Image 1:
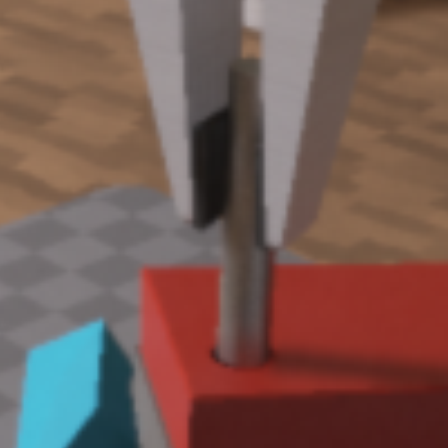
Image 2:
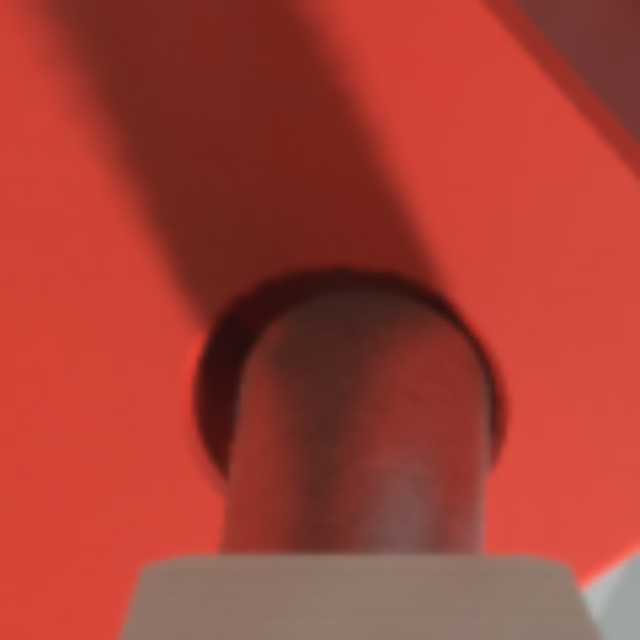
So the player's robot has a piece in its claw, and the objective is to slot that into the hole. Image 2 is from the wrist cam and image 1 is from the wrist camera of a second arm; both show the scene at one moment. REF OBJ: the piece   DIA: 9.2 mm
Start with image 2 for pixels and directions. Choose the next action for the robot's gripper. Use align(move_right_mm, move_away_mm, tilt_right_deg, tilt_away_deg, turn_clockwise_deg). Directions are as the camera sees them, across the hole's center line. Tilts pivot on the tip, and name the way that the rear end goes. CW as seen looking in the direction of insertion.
align(-0.7, 0.5, 0, 0, 0)
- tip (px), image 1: x=243, y=355
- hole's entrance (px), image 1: x=243, y=353
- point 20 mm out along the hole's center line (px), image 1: x=249, y=248
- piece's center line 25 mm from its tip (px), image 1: x=250, y=222
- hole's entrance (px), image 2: x=344, y=408
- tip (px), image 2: x=364, y=400
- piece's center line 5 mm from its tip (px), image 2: x=359, y=470
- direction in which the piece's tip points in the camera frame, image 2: [-0.01, -0.57, 0.82]
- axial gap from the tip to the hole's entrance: 0.2 mm
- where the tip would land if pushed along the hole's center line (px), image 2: x=365, y=398
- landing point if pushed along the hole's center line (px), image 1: x=243, y=355

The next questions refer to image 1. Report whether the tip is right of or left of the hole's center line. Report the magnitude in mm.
0.1 mm right

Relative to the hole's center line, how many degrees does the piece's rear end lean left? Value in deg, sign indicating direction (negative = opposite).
0

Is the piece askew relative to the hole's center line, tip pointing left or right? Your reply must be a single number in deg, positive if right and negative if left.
0
